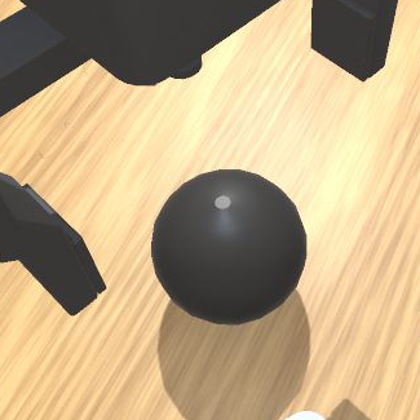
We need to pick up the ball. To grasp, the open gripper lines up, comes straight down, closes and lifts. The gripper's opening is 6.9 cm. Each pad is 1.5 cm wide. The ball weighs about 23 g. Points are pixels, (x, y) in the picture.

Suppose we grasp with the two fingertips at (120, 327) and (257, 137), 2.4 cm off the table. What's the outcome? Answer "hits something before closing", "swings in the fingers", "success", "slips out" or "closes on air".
success
